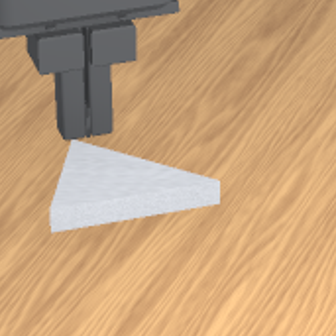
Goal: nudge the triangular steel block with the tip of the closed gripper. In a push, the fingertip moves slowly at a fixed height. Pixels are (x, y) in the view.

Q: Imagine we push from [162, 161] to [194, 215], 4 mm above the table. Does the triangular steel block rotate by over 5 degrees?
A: Yes.
